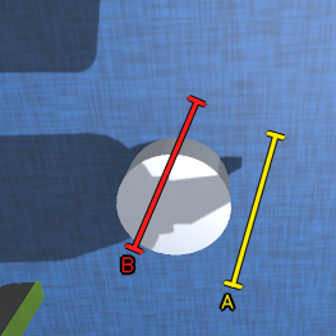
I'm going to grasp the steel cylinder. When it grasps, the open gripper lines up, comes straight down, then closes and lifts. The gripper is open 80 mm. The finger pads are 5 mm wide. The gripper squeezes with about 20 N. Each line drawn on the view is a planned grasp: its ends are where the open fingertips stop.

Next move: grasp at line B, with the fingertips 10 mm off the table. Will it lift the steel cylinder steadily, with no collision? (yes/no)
yes
